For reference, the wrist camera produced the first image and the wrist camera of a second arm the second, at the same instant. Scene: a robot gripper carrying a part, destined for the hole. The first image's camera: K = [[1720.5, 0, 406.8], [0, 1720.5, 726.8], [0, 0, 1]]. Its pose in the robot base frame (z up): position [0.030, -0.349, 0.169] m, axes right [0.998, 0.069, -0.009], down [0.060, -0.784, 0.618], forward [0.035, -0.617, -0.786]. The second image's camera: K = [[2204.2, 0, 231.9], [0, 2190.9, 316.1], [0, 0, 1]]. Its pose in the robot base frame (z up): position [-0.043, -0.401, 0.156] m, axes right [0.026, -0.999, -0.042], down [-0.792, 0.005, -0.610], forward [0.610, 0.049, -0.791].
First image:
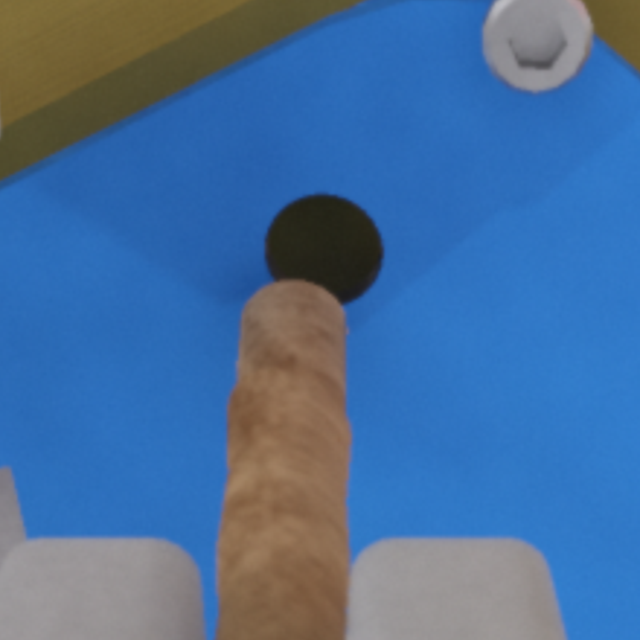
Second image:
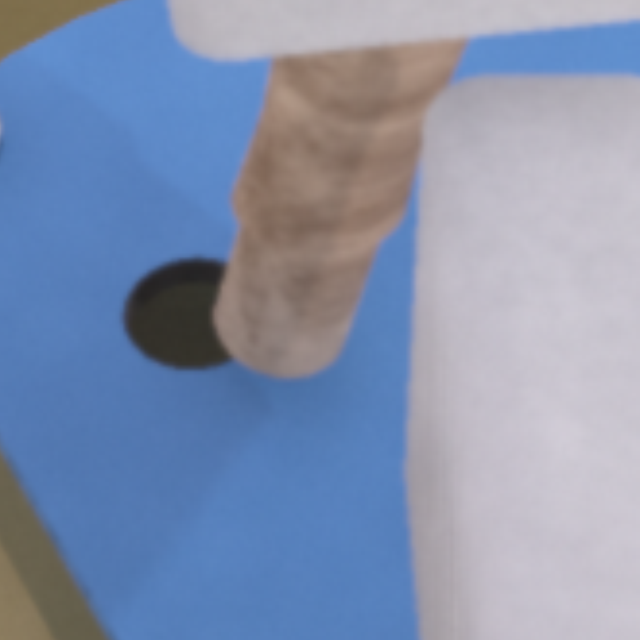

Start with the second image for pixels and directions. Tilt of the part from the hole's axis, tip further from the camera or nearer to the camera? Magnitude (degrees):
nearer, 1 degree
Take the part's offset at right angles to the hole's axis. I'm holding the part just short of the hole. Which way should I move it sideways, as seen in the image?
Left.
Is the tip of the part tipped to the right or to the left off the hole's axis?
left
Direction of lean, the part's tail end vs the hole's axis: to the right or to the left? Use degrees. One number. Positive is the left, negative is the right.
-13
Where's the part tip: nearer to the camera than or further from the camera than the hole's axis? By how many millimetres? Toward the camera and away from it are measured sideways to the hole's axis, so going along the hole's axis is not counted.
nearer, 2 mm
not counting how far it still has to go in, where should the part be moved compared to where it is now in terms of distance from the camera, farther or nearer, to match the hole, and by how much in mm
farther, 2 mm
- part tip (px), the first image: (293, 321)
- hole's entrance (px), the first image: (323, 252)
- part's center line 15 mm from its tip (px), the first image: (287, 483)
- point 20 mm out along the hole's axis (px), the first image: (306, 400)
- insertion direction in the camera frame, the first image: [0.01, -0.62, 0.79]
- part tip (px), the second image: (279, 328)
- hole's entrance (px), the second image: (194, 312)
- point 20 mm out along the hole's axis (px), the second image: (169, 42)
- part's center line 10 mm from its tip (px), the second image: (320, 198)
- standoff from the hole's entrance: 1 mm
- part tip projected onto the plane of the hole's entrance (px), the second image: (279, 338)
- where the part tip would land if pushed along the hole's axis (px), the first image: (294, 316)
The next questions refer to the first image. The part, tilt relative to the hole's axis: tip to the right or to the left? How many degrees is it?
left, 4 degrees
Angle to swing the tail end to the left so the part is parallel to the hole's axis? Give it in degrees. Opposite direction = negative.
4
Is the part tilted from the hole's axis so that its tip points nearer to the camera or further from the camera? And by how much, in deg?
nearer, 13 degrees
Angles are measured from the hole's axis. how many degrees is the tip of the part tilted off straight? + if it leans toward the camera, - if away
+13°
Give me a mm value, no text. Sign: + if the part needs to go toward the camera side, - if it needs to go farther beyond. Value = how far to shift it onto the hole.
5
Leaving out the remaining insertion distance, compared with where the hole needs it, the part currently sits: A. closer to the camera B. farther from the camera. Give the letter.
B
